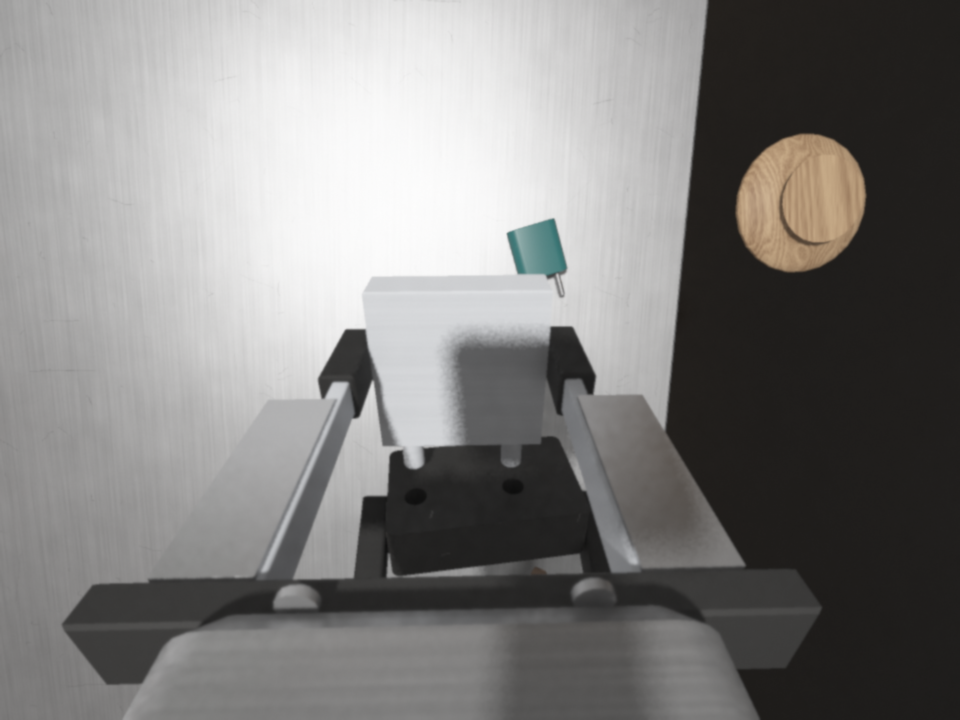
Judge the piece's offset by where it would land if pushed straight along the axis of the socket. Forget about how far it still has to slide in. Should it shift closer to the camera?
Yes
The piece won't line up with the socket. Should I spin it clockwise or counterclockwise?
Spin it 7° counterclockwise.
